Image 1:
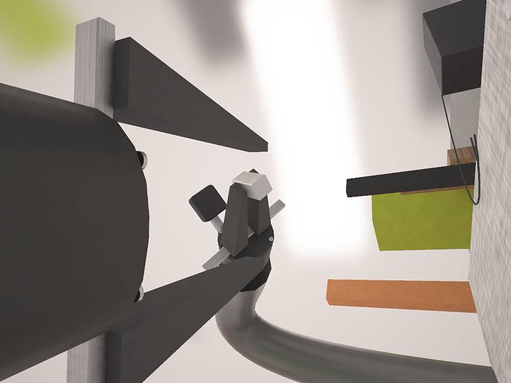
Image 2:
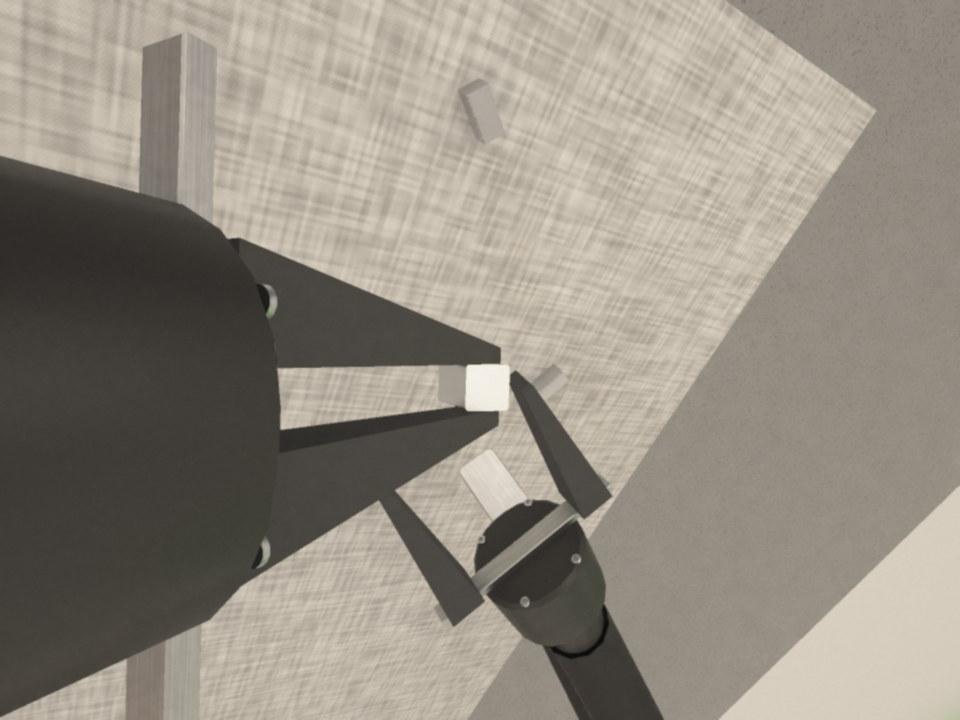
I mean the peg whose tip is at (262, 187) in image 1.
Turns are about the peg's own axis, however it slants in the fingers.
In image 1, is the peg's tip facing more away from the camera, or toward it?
toward
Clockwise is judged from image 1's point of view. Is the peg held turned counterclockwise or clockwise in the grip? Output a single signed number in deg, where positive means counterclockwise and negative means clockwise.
0
